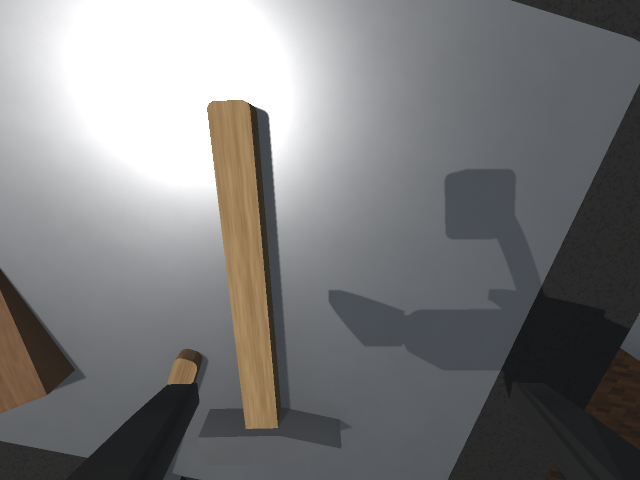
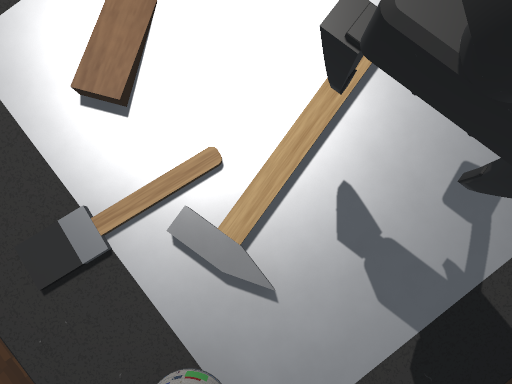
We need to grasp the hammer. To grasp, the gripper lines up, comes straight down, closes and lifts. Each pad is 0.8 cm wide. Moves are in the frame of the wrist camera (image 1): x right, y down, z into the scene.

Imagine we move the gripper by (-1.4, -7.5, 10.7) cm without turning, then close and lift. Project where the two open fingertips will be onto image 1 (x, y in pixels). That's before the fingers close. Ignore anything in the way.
(238, 198) and (391, 197)

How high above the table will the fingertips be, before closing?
0.9 cm

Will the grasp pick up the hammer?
No.

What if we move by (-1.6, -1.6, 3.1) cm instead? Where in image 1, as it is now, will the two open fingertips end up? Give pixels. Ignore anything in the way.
(188, 318) and (426, 317)

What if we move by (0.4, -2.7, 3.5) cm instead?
(238, 290) and (470, 289)
